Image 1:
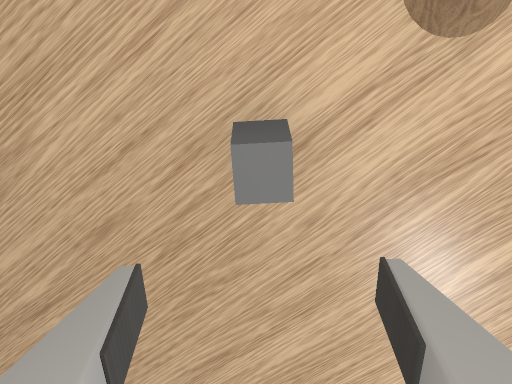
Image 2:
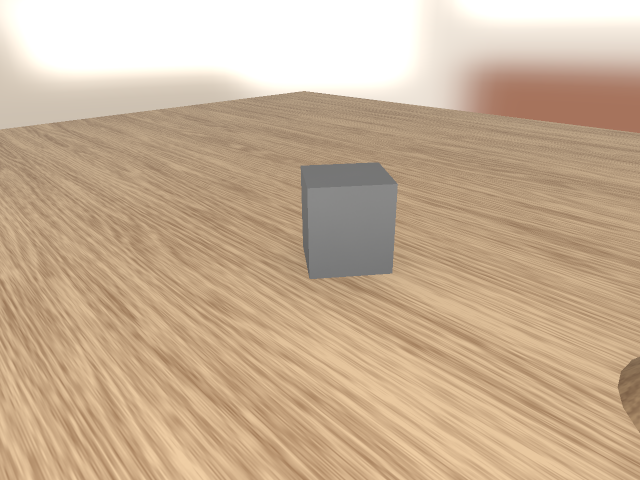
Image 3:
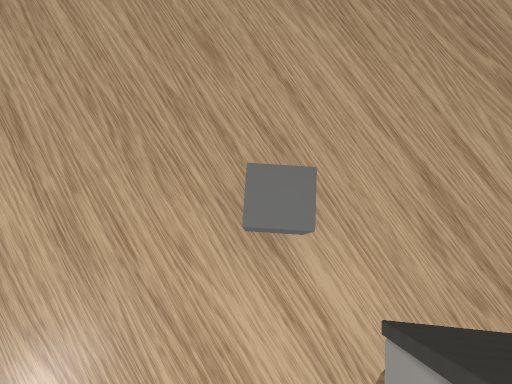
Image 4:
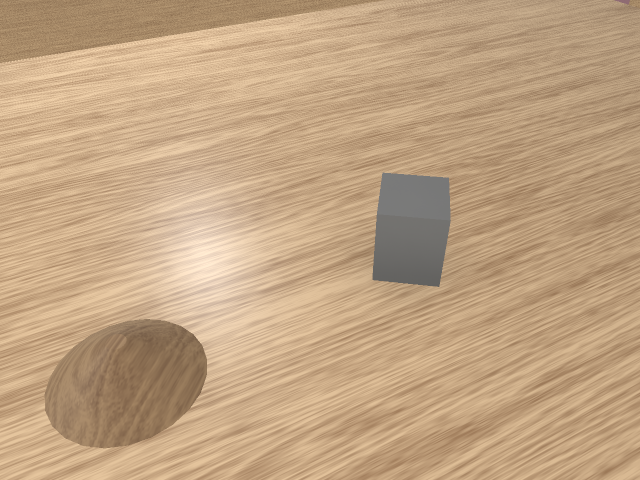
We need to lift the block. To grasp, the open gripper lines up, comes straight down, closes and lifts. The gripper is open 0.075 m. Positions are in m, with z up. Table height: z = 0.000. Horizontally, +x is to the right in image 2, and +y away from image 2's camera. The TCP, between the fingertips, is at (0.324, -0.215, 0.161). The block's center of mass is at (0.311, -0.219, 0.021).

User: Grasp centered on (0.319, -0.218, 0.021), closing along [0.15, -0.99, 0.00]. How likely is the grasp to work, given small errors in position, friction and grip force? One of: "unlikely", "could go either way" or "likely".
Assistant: likely
